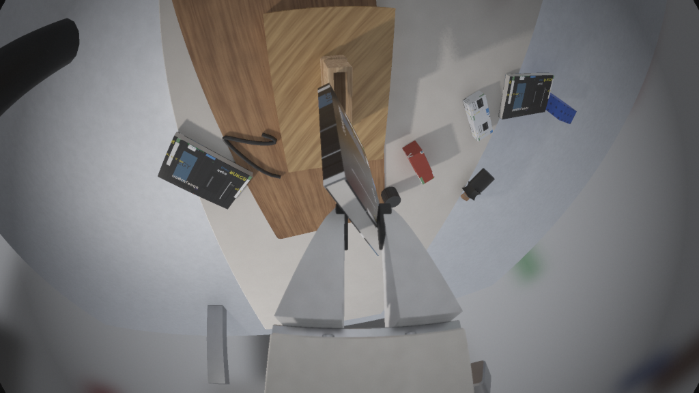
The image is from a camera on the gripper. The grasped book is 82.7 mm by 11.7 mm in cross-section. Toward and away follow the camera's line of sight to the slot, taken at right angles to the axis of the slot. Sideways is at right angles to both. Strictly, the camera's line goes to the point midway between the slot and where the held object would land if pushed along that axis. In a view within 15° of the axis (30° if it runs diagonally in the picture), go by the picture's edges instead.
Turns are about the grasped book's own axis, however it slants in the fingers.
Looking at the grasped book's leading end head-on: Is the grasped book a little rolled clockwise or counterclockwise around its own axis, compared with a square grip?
Clockwise

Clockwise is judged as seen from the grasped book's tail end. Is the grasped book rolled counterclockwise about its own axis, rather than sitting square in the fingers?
Yes

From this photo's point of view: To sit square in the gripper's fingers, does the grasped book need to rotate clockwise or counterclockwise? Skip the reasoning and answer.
Clockwise
